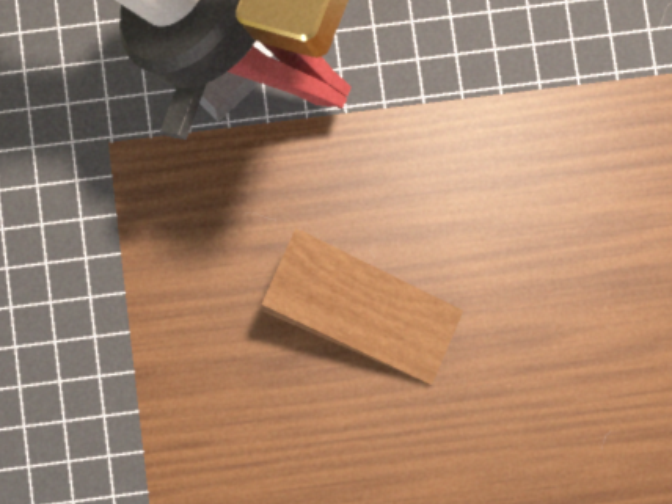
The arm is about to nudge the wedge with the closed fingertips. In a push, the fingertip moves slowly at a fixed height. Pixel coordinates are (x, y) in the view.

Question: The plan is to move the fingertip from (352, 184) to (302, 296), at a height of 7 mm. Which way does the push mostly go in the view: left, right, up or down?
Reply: down

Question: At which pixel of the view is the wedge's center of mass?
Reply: (340, 298)

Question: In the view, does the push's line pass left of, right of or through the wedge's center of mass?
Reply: Left of it

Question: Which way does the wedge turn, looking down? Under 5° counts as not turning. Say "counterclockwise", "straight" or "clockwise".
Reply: counterclockwise
